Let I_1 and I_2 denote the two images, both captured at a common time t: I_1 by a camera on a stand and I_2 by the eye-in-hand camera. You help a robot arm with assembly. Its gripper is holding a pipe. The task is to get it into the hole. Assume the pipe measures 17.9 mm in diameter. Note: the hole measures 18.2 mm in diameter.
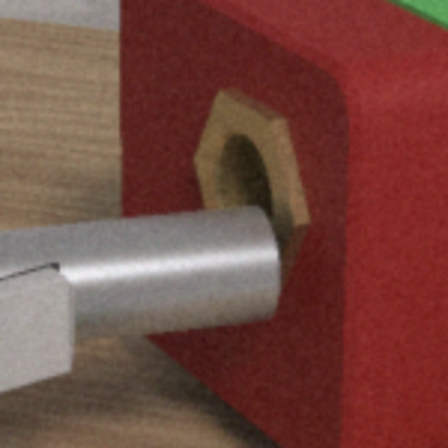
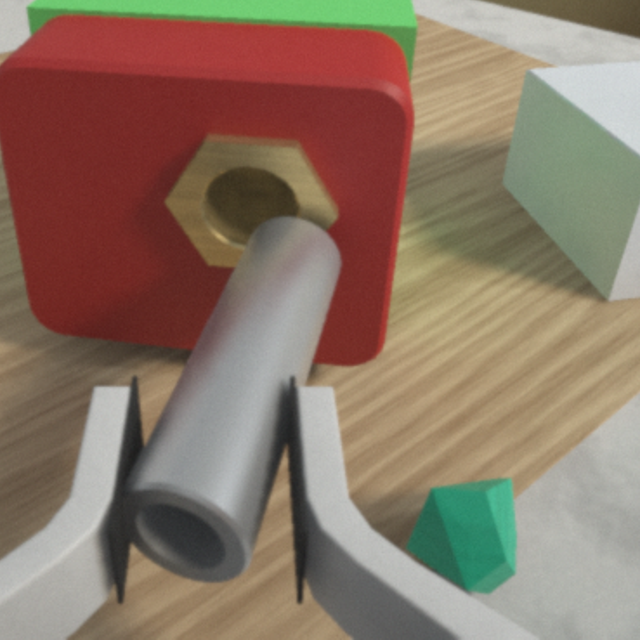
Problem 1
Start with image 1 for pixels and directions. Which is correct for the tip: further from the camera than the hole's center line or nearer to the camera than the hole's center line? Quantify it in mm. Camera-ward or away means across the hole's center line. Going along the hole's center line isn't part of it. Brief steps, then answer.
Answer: Image 1: tip at [260, 263], hole at [242, 191]
Image 2: tip at [294, 256], hole at [249, 209]
Let g be the gap along the axis, d the offset away from image 1's camera, and s the offset downward in image 1
s ≈ 11.6 mm
In image 1 it looks -0.6 mm out along the axis: 0.89 g + 0.45 d - 0.01 s = -0.6
In image 2 it looks 10.2 mm across the axis (right is positive): -0.83 d + 0.56 s = 10.2
Solving: g = 1.7 mm, d = -4.5 mm
So: 4.5 mm nearer
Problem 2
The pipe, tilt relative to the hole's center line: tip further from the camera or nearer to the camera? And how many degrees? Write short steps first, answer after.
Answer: If it were straight, the pipe would be seen about 63° from end-on
It's seen about 72° from end-on
Its tail end leans 72 - 63 = 9° further from the camera, so its tip points nearer to the camera
So: 9° nearer
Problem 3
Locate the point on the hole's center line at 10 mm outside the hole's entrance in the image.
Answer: [186, 201]
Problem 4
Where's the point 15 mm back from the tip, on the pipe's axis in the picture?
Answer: [167, 272]
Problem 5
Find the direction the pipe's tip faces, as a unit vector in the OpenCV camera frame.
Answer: [0.94, -0.08, 0.32]
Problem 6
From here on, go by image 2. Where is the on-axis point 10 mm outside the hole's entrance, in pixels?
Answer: [242, 242]
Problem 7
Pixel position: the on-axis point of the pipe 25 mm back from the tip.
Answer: [256, 349]
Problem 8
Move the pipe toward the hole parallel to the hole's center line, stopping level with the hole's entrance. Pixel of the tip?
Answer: [294, 250]
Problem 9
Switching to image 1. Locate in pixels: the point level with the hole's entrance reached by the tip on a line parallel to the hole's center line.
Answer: [269, 261]
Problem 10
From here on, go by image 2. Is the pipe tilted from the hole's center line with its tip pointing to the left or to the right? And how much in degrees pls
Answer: 10° right
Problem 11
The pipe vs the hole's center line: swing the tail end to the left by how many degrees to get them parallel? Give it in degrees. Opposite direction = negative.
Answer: -10
